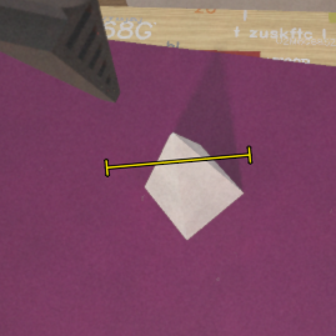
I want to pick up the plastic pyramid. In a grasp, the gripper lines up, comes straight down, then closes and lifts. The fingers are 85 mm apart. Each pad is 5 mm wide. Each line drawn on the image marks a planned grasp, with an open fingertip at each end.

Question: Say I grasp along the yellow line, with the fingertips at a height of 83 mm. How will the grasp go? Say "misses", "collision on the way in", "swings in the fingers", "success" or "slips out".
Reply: misses
